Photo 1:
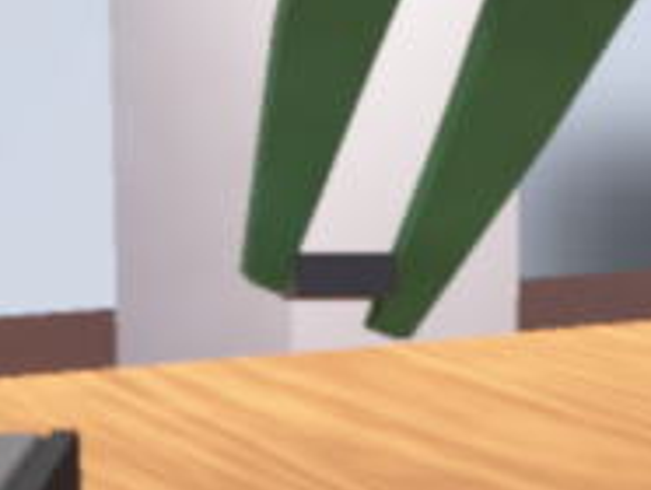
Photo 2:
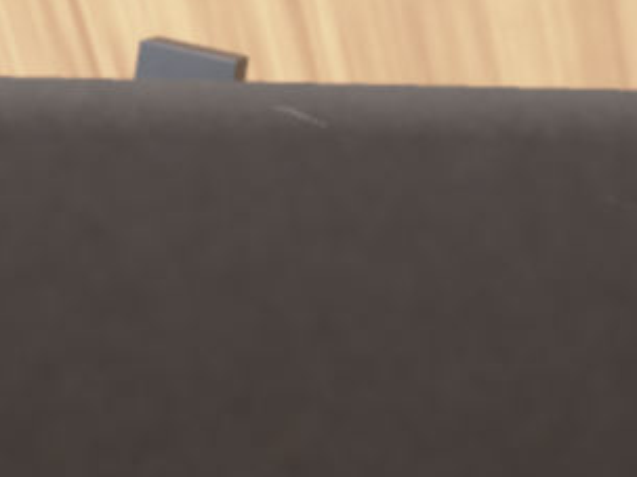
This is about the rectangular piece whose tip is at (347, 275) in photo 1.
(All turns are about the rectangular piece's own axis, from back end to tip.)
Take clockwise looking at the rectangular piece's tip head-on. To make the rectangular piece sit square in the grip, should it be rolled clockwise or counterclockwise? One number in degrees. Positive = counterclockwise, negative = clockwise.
-21.7

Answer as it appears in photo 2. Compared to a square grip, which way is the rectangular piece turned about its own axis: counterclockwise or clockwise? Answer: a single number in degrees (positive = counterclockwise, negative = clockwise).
-21.7
